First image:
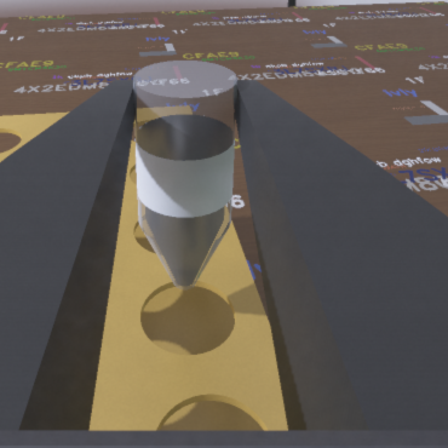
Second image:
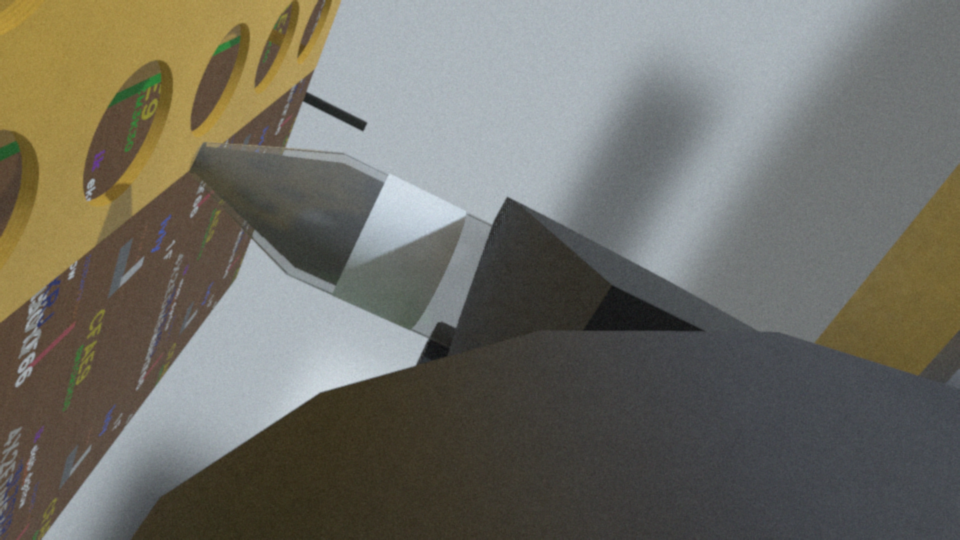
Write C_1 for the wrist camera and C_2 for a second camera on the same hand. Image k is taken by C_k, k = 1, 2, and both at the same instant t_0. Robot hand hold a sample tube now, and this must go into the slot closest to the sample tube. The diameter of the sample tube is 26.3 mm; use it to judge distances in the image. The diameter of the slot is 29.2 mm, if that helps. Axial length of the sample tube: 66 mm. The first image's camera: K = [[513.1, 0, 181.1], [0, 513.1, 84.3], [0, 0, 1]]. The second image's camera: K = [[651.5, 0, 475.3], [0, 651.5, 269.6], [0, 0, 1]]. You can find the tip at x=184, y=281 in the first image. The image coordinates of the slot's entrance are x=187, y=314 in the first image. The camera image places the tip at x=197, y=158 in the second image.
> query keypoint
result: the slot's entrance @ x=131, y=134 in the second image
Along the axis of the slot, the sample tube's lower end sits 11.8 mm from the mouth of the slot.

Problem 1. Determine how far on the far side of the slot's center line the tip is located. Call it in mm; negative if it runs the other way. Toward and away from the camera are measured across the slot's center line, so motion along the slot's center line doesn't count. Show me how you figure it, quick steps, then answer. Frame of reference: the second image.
The second image: tip at x=197, y=158, slot at x=131, y=134
The first image: tip at x=184, y=281, slot at x=187, y=314
Let g be the gap along the axis, d the offset away from the second image's camera, and s the offset downward in the second image
s ≈ -1.3 mm
In the second image it looks 11.4 mm out along the axis: 0.94 g + 0.33 d = 11.4
In the first image it looks 8.9 mm out along the axis: 0.69 g + 0.67 d - 0.26 s = 8.9
Solving: g = 12.0 mm, d = 0.5 mm
Final answer: 0.5
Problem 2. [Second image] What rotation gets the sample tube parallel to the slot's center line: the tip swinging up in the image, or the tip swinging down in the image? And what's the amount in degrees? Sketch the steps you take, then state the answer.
Tip at x=197, y=158
50 mm back along its center line: x=438, y=271
If it were straight, that would be at x=438, y=271
The difference has a component of 0.2 px up in the image
At about 4.99 px/mm, that's 0.2 / 4.99 = 0.0 mm
Its back end leans asin(0.0 / 50) = 0° that way
Final answer: 0°
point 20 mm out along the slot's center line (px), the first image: x=188, y=262
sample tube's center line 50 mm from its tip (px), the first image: x=185, y=133
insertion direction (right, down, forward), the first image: [0.00, 0.93, 0.37]
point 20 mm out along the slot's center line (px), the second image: x=236, y=183
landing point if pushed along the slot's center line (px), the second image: x=135, y=128
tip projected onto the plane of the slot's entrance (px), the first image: x=184, y=311
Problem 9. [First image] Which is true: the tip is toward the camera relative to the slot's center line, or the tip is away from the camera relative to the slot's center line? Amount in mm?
away, 1.0 mm
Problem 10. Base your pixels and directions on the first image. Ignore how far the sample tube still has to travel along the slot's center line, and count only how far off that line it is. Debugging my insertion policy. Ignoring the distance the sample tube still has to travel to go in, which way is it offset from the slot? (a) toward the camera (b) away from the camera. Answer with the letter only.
b
